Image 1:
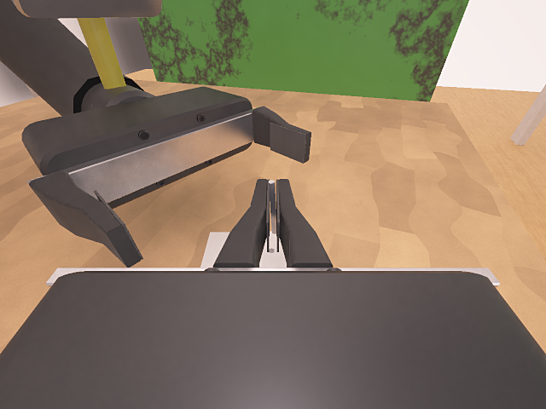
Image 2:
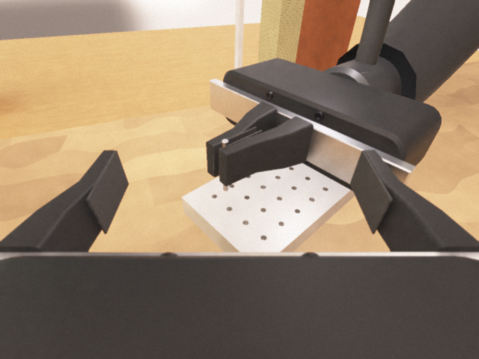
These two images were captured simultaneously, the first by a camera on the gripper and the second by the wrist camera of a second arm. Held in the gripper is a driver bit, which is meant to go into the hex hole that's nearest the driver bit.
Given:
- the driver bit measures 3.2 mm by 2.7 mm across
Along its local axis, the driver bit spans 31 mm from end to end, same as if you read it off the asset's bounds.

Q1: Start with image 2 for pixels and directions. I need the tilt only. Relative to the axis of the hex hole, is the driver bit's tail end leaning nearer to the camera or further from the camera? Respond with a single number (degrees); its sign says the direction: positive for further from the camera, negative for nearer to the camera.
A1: -2

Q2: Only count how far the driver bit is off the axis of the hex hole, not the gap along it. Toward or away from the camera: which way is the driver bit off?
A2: Away from the camera

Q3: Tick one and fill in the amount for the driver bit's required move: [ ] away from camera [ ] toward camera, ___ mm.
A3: Toward camera, 1.0 mm

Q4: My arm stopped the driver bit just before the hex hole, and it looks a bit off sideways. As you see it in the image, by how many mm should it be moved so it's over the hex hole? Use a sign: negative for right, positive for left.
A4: -2.0 mm

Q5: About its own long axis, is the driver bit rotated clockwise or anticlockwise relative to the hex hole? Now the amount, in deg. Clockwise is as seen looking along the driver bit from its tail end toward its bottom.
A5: Unclear from this view: somewhere between 10 degrees clockwise and 35 degrees anticlockwise. I'd look again from closer, or from another side.
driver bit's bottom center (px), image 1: x=274, y=232
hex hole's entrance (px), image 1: x=271, y=250
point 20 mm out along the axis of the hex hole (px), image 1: x=270, y=225
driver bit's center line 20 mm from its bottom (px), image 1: x=272, y=202
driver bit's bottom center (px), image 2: x=225, y=189
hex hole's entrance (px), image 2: x=229, y=208
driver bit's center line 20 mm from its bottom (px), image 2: x=225, y=160
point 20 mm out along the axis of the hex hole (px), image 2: x=229, y=182
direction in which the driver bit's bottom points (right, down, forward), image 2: [-0.02, 0.72, 0.69]
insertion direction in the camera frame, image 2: [-0.03, 0.75, 0.66]
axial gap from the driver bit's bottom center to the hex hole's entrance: 13.9 mm
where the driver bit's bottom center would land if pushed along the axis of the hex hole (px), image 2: x=225, y=207
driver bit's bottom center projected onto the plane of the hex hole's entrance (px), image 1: x=275, y=249
